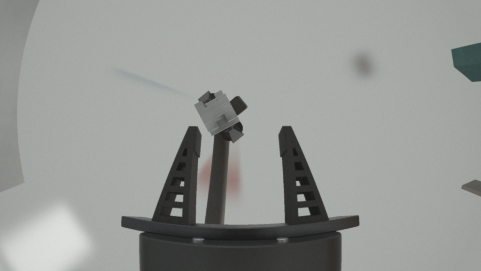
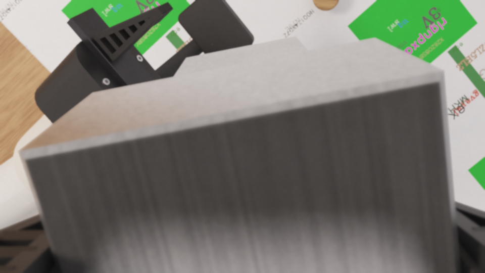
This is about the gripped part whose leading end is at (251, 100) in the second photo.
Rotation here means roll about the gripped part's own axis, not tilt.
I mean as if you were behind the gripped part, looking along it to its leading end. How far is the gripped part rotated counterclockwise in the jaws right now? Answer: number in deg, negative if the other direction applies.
+11
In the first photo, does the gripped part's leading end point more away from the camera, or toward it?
Toward
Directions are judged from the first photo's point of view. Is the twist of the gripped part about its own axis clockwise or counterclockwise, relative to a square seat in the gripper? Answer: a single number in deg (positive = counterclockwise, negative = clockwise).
-11
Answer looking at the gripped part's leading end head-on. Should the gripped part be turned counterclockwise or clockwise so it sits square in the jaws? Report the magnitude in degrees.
Counterclockwise, 11 degrees
